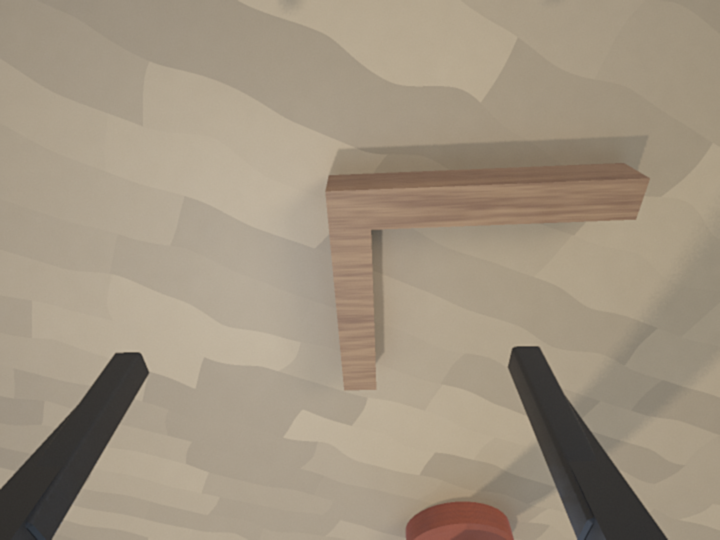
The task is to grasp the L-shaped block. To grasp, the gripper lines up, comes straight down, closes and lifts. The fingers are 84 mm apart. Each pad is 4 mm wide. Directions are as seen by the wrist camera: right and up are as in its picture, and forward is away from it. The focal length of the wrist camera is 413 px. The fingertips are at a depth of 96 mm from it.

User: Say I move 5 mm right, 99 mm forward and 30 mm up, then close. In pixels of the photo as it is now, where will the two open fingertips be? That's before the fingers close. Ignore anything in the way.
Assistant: [266, 252] and [444, 249]

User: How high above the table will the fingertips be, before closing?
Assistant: 15 mm

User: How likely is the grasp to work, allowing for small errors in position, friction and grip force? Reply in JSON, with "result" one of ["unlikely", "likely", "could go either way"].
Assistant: {"result": "likely"}
